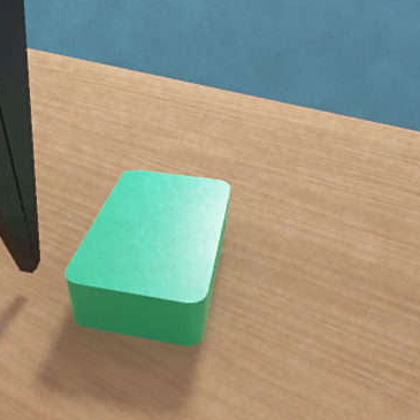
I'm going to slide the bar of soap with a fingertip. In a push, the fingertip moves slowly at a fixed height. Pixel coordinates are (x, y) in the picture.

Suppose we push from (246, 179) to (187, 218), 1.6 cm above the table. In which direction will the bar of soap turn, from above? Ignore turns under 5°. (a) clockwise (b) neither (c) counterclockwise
b

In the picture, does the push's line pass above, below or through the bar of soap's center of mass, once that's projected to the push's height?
Through it
